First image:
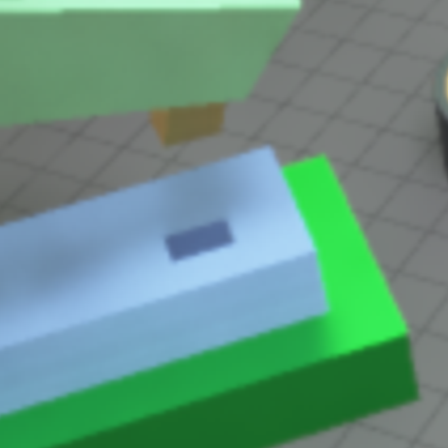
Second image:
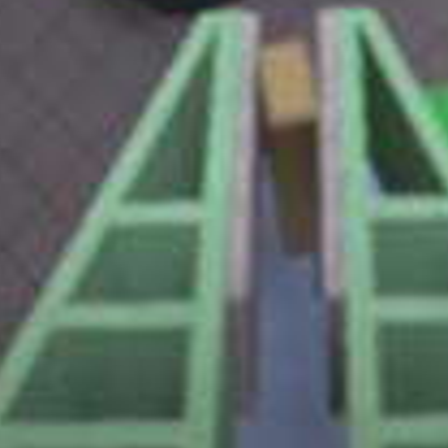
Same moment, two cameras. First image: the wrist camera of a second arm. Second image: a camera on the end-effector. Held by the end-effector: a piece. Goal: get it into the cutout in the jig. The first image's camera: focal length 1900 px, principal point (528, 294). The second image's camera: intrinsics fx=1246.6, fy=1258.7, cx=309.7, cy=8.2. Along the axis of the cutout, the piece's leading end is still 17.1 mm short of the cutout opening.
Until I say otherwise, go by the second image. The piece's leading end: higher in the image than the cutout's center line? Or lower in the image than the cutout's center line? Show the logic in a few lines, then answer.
Leading end at (298, 223), cutout at (336, 259)
Gap along the axis ≈ 17.1 mm
Pushed straight in, it lands at (335, 243)
Its miss has a component of 16.7 px up in the image
Scale that way ≈ 8.81 px/mm
Offset = 16.7 / 8.81 = 1.9 mm
Final answer: Higher
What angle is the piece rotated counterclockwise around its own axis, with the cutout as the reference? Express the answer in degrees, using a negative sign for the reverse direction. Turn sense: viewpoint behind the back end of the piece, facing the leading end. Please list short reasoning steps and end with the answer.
Across its leading end, its midline runs from (281, 226) to (314, 220)
Matched to the cutout, that would run from (281, 223) to (314, 223)
So it's rolled about 10° counterclockwise
Final answer: 10
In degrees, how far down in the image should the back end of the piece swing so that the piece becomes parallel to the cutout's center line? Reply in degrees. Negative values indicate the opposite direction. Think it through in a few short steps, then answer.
Leading end at (298, 223)
30 mm back along its center line: (287, 83)
If it were straight, that would be at (203, 173)
The difference has a component of 90.6 px up in the image
At about 12.07 px/mm, that's 90.6 / 12.07 = 7.5 mm
Its back end leans asin(7.5 / 30) = 14° that way, so its leading end points down in the image
Final answer: 14
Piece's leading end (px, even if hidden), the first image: (185, 130)
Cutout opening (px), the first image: (199, 240)
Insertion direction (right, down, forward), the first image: [0.09, 0.73, 0.68]
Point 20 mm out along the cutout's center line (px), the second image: (291, 238)
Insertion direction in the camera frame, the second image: [0.25, 0.29, 0.92]
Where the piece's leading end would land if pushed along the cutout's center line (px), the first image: (213, 236)
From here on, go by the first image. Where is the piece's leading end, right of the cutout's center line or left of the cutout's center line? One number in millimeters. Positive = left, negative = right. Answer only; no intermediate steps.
-1.9
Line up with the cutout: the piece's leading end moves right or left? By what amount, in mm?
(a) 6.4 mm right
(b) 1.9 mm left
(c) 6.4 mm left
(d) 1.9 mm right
b
